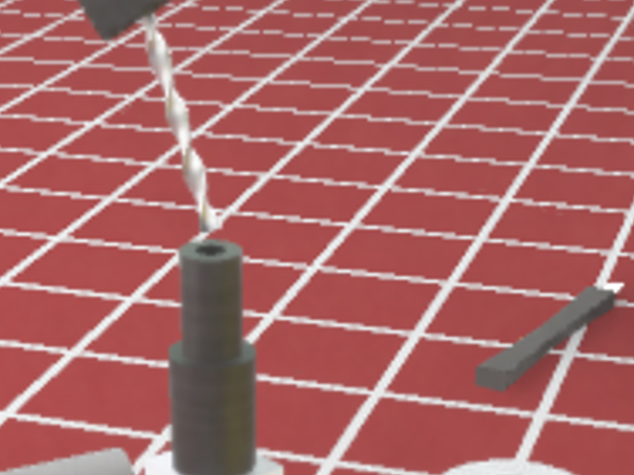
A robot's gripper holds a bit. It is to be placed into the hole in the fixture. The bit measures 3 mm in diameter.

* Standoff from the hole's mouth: 1.6 mm
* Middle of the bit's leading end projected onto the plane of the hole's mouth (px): [210, 241]

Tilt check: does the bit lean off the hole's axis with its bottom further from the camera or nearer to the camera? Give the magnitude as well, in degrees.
Nearer, 5°

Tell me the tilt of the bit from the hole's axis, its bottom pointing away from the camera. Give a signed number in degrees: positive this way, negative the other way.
-5

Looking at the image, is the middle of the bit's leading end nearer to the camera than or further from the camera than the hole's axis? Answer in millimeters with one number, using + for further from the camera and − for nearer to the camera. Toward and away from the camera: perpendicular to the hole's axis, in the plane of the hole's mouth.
3.7
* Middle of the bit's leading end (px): [210, 229]
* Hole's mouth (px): [210, 250]

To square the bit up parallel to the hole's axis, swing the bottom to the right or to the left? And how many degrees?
Left, 16°

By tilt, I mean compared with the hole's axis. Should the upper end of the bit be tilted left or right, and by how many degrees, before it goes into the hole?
Right, 16 degrees
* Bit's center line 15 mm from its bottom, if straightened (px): [209, 117]
